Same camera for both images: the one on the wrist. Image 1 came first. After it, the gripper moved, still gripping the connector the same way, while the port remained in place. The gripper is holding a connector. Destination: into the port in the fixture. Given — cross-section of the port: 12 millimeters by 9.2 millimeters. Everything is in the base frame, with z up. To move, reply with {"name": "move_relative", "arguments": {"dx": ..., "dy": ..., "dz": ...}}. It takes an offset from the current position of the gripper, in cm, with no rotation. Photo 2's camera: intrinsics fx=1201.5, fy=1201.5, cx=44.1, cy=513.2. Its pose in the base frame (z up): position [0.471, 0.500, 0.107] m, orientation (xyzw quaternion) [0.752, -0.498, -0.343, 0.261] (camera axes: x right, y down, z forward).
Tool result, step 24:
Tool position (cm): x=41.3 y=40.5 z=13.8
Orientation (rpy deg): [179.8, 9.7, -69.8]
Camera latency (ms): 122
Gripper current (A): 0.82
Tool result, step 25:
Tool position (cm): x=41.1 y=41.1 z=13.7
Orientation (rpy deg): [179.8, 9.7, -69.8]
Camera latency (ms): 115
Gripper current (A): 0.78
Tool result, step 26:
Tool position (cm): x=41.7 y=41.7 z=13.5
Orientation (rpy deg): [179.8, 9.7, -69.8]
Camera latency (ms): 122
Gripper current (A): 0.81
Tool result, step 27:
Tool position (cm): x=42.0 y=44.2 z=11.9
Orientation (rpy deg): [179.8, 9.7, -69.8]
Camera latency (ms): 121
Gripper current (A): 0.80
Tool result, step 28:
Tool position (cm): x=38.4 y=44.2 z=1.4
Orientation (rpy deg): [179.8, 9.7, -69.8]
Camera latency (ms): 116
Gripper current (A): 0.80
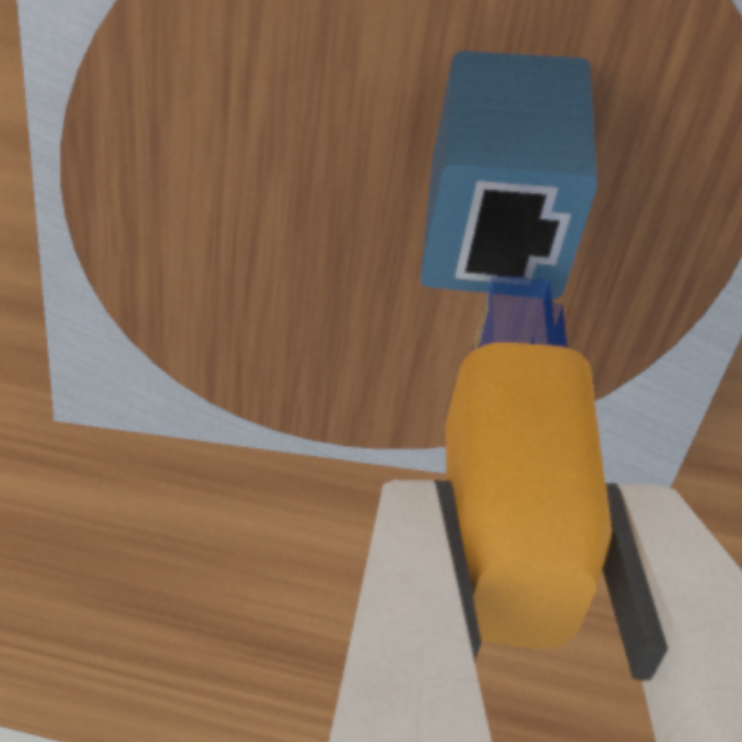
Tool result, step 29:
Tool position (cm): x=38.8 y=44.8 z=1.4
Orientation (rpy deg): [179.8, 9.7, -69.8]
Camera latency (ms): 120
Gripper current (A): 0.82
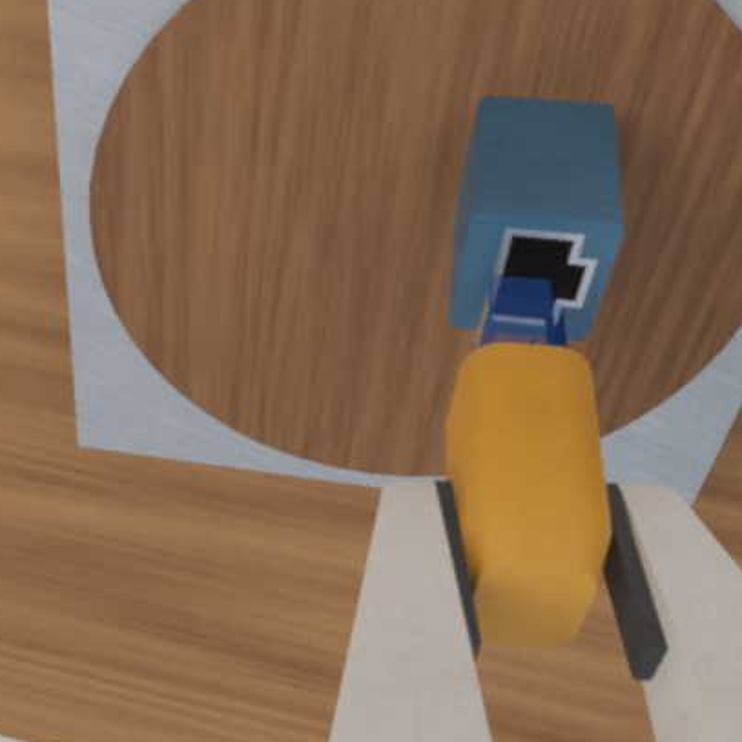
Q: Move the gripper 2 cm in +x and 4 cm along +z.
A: {"name": "move_relative", "arguments": {"dx": 2.0, "dy": 0.0, "dz": 4.0}}
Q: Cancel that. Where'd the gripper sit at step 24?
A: x=41.3 y=40.5 z=13.8
